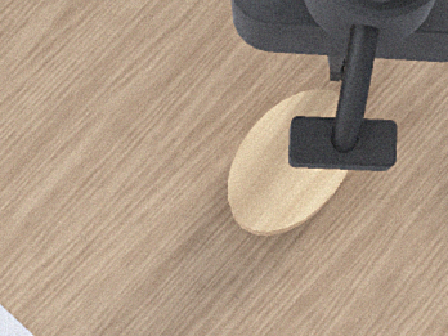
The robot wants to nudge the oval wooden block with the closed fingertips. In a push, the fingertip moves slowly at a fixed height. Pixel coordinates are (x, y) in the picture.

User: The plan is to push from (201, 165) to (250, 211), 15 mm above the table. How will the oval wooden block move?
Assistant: It slides, and turns counterclockwise by about 25° (seen from above).
